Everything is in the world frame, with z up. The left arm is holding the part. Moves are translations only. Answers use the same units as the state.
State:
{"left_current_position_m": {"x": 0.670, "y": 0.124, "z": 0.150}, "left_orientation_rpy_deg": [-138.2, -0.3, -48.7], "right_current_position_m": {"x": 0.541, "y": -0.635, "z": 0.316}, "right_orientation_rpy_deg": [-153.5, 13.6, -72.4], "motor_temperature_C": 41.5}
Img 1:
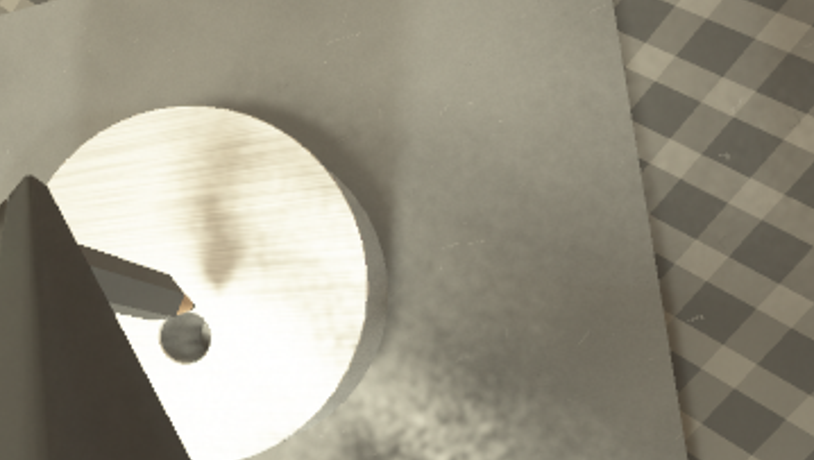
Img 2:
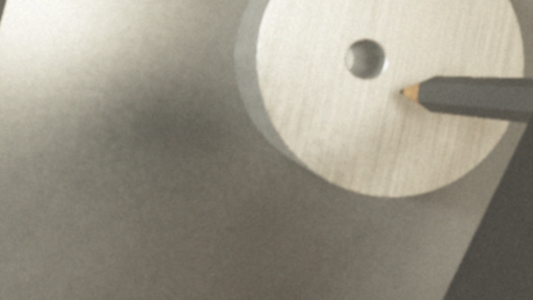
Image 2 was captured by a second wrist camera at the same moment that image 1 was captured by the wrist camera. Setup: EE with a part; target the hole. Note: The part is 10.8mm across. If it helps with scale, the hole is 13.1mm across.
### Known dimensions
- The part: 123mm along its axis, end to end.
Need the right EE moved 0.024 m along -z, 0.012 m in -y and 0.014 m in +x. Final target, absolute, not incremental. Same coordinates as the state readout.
{"x": 0.555, "y": -0.647, "z": 0.292}

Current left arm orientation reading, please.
[-138.2, -0.3, -48.7]
